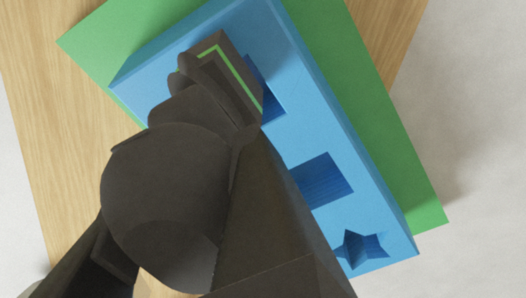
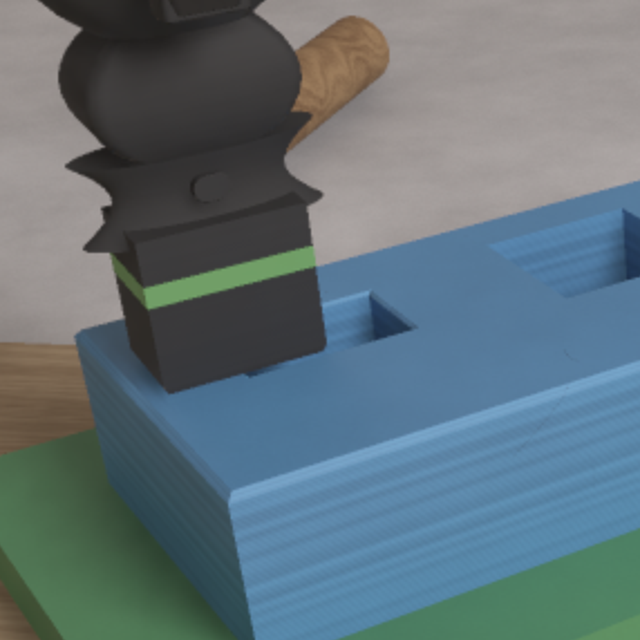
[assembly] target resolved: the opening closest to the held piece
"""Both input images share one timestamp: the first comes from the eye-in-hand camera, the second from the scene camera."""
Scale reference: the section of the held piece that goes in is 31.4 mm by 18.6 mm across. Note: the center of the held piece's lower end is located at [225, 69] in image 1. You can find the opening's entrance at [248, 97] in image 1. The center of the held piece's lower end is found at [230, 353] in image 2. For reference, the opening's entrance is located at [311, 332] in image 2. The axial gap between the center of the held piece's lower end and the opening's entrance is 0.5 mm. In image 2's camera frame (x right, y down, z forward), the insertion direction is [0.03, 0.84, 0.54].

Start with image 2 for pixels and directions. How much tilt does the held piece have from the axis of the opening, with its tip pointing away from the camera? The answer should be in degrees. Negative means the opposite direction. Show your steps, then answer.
If it were straight, the held piece would be seen about 65° from end-on
It's seen about 63° from end-on
Its rear end leans 65 - 63 = 2° toward the camera, so its tip points away from the camera
=> +2

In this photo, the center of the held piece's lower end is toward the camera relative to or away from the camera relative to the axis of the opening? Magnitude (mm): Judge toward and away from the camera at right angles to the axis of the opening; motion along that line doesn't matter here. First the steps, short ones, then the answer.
Image 2: tip at [230, 353], opening at [311, 332]
Image 1: tip at [225, 69], opening at [248, 97]
Let g be the gap along the axis, d the offset away from image 2's camera, and s the offset to the right in image 2
s ≈ -15.5 mm
In image 2 it looks -2.0 mm out along the axis: 0.91 g + 0.42 d + 0.01 s = -2.0
In image 1 it looks -10.0 mm across the axis (right is positive): 0.96 d + 0.29 s = -10.0
Solving: g = 0.6 mm, d = -5.7 mm
=> Toward, 5.7 mm

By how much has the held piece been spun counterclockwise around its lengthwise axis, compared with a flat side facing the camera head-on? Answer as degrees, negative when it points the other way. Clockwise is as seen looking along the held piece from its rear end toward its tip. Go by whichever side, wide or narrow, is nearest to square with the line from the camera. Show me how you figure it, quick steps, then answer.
Across its tip, its midline runs from [152, 375] to [305, 333]
Square to the camera, that would run from [148, 365] to [310, 342]
So it's rolled about 16° counterclockwise
=> +16

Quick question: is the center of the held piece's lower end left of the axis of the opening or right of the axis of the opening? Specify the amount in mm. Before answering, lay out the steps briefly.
Tip at [230, 353], opening at [311, 332]
Gap along the axis ≈ 0.5 mm
Pushed straight in, it lands at [230, 356]
Its miss has a component of 83.7 px left
Scale that way ≈ 5.4 px/mm
Offset = 83.7 / 5.4 = 15.5 mm
=> Left, 15.5 mm
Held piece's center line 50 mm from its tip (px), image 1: [209, 139]
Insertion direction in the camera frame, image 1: [-0.01, -0.60, 0.80]
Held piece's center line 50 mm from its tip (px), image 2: [184, 96]
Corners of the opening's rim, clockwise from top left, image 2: [208, 336], [368, 291], [414, 327], [249, 375]
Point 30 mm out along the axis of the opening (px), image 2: [287, 183]
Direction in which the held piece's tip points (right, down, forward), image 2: [0.01, 0.82, 0.57]
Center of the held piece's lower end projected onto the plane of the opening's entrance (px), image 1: [225, 68]

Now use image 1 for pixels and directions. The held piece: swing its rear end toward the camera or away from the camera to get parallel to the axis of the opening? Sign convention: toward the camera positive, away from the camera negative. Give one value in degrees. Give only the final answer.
+1

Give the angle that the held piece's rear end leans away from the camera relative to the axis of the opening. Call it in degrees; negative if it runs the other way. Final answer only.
+1
